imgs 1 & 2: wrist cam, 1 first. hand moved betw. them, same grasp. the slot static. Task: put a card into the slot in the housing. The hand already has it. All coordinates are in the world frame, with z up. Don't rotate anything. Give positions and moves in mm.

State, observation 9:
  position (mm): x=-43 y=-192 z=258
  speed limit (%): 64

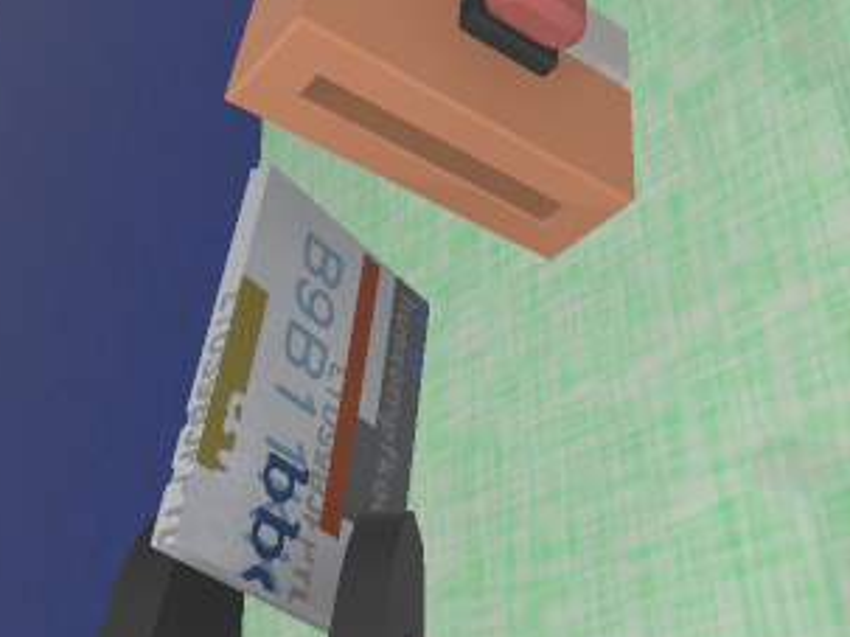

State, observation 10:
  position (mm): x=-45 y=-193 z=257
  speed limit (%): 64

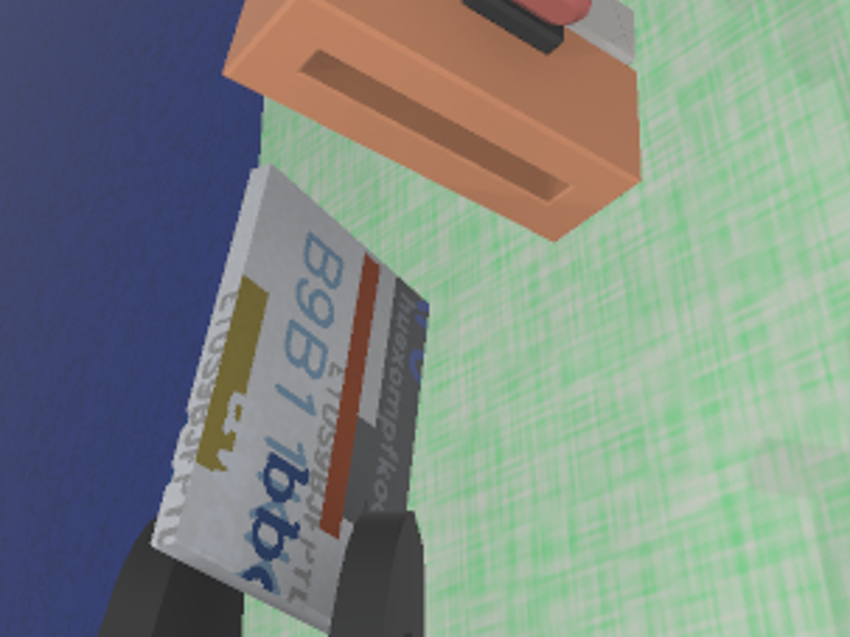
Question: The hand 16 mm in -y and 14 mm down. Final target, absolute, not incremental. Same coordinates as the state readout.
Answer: x=-45 y=-209 z=243
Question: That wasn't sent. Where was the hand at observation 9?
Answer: x=-43 y=-192 z=258
